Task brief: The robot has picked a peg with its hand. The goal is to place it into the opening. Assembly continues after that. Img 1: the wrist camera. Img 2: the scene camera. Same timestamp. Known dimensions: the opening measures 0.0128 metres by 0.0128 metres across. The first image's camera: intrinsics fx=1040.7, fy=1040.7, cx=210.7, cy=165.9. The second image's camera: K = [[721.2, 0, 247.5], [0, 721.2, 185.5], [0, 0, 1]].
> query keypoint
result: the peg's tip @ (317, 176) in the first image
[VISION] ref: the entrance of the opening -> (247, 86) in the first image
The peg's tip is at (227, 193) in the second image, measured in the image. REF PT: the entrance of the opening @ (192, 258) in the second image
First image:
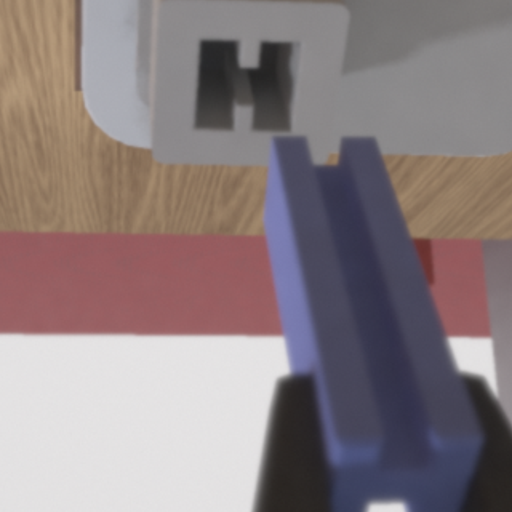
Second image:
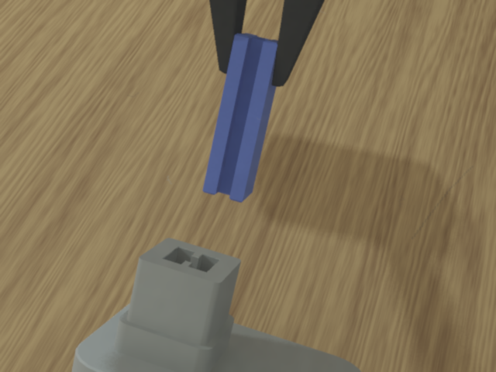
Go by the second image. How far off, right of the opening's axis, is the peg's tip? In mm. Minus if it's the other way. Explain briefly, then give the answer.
Leading end at (227, 193), opening at (192, 258)
Gap along the axis ≈ 21.1 mm
Pushed straight in, it lands at (211, 264)
Its miss has a component of 20.1 px right
Scale that way ≈ 3.58 px/mm
Offset = 20.1 / 3.58 = 5.6 mm
Final answer: +5.6
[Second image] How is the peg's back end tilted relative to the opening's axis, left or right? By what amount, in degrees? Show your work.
Leading end at (227, 193)
30 mm back along its center line: (251, 85)
If it were straight, that would be at (252, 85)
The difference has a component of 1.0 px left
At about 3.81 px/mm, that's 1.0 / 3.81 = 0.3 mm
Its back end leans asin(0.3 / 30) = 1° that way, so its leading end points right
Final answer: left, 1°
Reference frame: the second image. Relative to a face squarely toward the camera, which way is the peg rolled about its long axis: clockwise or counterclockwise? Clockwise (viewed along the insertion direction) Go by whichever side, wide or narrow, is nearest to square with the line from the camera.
clockwise
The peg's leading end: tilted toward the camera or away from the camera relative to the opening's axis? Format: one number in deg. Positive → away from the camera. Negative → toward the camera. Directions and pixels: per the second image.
+2
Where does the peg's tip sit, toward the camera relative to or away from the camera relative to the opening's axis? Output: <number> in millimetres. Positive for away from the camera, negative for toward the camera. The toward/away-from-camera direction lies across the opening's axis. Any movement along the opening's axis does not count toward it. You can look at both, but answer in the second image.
-1.3
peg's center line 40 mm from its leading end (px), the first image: (392, 464)
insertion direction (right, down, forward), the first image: [-0.07, -0.53, 0.84]
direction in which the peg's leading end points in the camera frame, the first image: [-0.06, -0.56, 0.82]
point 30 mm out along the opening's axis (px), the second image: (214, 156)
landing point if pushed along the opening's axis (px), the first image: (292, 87)
